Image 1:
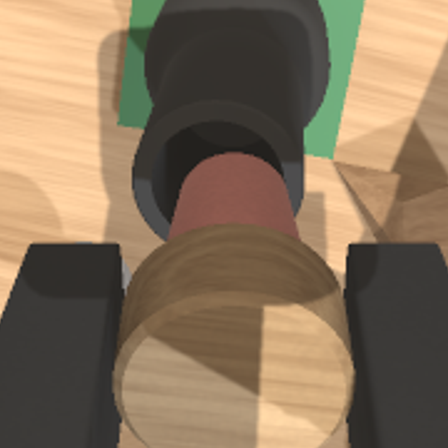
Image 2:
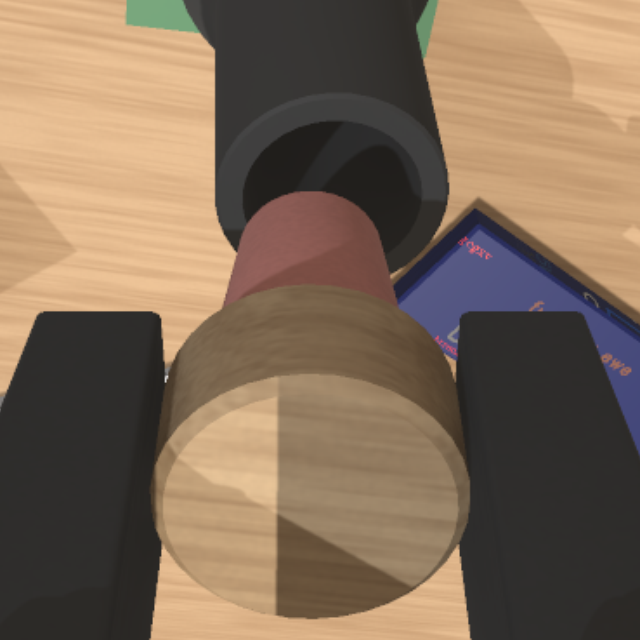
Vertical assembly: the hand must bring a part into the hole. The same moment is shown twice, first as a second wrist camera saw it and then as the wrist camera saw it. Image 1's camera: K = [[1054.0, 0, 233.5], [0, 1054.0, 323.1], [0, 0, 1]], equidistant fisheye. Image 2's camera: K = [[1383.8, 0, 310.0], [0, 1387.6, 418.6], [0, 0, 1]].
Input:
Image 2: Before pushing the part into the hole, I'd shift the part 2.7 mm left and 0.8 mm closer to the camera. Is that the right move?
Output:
No. That move goes the wrong way. Swing the part's tail end 2° right and 6° farther from the camera, pivoting on its tip. Move the part 2.7 mm right and 0.8 mm closer to the camera. Then guide it straight in.
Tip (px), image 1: (233, 200)
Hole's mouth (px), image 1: (217, 183)
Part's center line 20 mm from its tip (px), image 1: (233, 292)
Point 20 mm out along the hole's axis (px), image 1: (206, 251)
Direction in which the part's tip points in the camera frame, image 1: [0.00, -0.60, 0.80]
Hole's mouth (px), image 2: (332, 199)
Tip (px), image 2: (310, 255)
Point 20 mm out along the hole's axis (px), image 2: (346, 328)
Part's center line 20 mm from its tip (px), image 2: (310, 376)
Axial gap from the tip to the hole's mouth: 7.7 mm
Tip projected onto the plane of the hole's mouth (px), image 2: (306, 208)
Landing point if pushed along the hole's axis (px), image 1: (236, 177)
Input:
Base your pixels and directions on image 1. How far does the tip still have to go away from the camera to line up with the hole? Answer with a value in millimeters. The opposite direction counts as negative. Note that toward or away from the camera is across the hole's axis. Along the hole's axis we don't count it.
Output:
1.3
